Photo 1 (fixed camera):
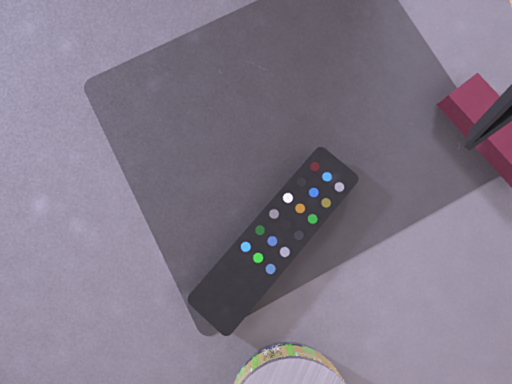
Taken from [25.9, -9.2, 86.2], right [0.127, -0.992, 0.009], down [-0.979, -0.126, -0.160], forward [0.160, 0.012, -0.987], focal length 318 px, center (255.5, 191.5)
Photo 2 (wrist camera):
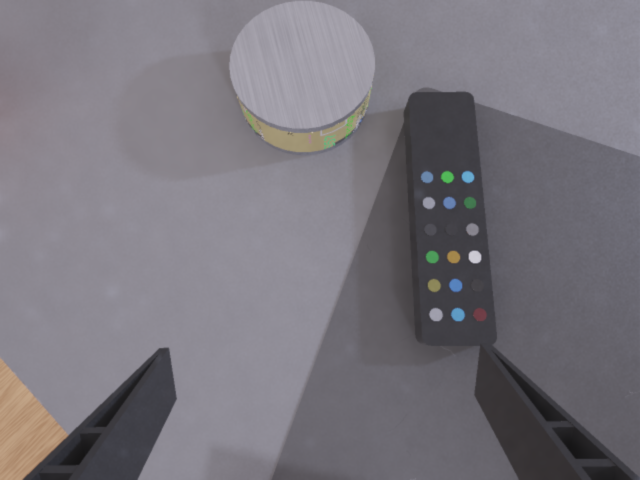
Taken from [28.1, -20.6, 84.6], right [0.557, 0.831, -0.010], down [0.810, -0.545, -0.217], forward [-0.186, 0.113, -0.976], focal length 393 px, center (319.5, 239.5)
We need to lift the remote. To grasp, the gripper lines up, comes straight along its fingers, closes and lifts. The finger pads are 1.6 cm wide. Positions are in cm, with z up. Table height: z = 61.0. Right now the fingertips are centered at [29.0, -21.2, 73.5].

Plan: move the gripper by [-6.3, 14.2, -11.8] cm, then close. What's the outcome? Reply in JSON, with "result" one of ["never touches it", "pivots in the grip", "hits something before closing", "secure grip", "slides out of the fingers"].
{"result": "secure grip"}

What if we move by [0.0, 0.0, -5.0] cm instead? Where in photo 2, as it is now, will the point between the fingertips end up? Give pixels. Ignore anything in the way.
[324, 357]

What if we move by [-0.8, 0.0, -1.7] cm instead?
[309, 342]

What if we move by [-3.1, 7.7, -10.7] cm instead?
[405, 224]
